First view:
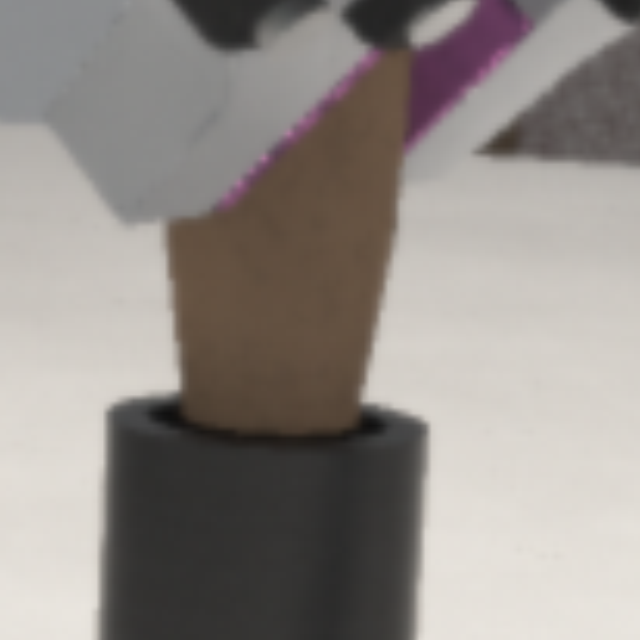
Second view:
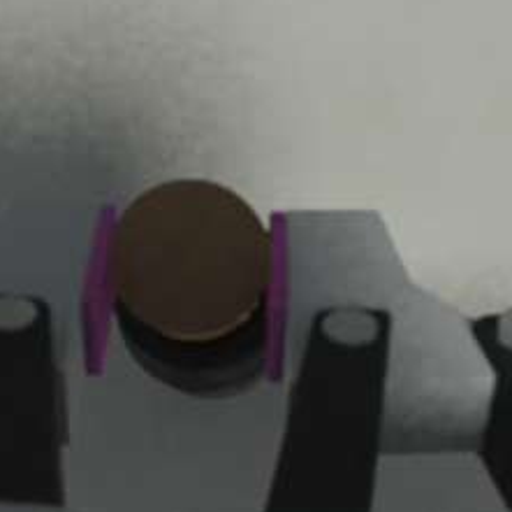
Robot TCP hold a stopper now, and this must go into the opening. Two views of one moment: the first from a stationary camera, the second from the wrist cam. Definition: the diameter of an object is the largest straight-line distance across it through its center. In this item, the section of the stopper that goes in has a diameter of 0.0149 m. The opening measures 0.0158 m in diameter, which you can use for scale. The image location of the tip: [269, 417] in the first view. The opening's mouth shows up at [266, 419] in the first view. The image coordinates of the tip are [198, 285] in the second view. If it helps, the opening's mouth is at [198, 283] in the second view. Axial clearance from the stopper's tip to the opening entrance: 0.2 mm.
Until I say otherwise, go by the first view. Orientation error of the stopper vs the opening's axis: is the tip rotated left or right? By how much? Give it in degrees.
0°
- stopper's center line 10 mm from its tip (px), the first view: [277, 269]
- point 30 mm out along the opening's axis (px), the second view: [187, 247]
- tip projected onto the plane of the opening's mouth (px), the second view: [198, 285]
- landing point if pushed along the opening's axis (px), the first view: [269, 419]
